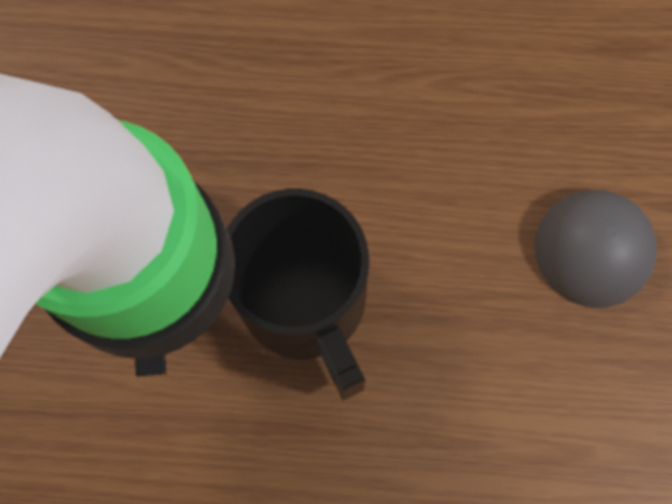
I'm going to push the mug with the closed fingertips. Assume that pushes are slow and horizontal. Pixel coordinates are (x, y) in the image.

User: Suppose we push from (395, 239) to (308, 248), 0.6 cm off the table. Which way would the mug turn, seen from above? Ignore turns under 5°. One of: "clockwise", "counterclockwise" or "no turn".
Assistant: counterclockwise
